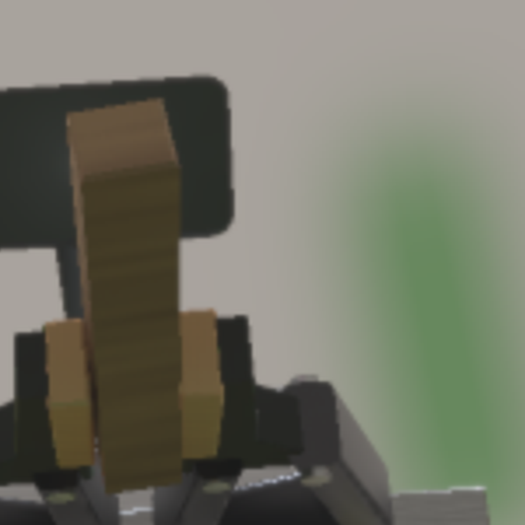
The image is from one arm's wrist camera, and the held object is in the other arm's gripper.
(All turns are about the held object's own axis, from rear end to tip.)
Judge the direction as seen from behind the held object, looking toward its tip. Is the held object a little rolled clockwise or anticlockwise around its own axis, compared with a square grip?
Clockwise
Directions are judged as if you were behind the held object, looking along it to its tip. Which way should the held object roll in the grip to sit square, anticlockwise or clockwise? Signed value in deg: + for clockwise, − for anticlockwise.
-6
